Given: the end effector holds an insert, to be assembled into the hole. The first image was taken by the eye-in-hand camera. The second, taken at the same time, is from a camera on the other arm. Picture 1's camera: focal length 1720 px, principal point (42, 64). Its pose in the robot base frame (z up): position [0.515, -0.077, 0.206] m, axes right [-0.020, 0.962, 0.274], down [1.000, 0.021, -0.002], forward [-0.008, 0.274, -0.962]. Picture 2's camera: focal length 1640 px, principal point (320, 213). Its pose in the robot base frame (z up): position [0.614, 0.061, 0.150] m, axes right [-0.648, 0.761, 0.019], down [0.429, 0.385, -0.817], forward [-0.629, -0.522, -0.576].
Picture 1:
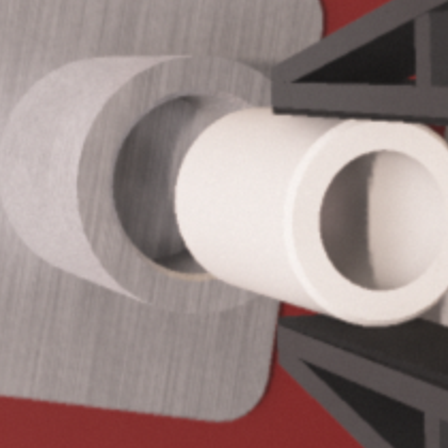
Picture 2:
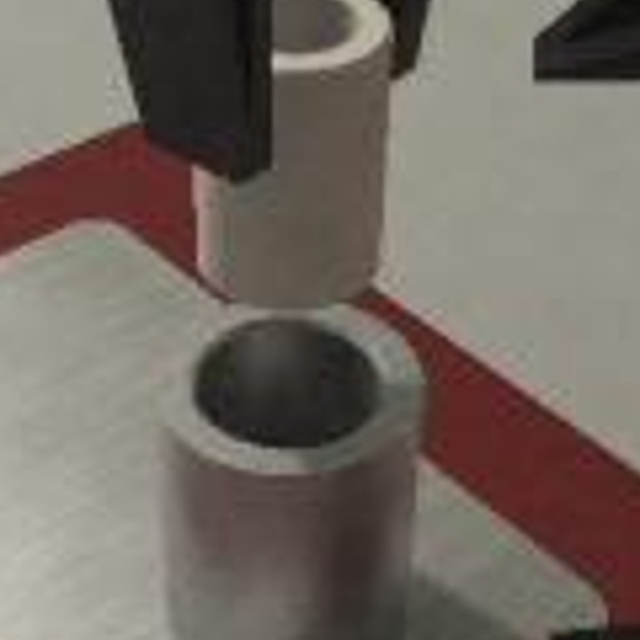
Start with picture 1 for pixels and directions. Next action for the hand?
It's lined up and straight, so guide it straight in.
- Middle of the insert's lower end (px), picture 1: (260, 198)
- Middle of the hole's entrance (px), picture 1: (200, 184)
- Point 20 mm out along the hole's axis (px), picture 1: (283, 199)
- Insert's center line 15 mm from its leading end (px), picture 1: (334, 211)
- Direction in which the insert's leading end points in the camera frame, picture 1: [-0.28, 0.00, 0.96]
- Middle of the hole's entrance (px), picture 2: (289, 379)
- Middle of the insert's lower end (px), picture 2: (289, 254)
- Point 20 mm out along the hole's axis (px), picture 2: (291, 205)
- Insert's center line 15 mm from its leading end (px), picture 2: (291, 110)
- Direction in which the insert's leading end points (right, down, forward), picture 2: [-0.02, 0.81, 0.58]
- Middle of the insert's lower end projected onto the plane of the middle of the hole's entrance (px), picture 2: (288, 381)
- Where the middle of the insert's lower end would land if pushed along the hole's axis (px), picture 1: (200, 187)
